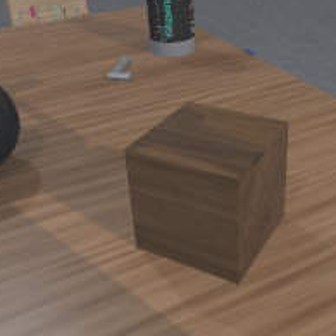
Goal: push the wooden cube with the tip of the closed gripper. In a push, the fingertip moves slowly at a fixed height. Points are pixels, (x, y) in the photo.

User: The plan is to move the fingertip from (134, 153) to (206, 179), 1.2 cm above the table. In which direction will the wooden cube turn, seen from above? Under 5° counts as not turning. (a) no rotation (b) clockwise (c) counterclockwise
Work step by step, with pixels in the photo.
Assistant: In the photo, it goes mostly right.
The center of mass is at (211, 185). Projected to the push's height, it's at (212, 211).
The push's line passes above the center of mass.
Pushing right, above the center of mass, turns it clockwise.
Answer: b
